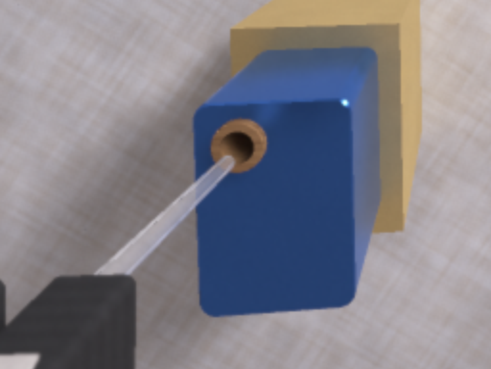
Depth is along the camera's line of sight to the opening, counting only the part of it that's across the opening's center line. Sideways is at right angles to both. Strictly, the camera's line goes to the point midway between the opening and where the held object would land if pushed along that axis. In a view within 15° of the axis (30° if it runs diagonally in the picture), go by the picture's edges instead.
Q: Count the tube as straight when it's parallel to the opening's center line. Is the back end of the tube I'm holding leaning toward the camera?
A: Yes.

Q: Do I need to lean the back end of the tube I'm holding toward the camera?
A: No.

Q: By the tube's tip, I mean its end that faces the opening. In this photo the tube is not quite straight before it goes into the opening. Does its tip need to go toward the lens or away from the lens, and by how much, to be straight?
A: Toward the lens, 16°
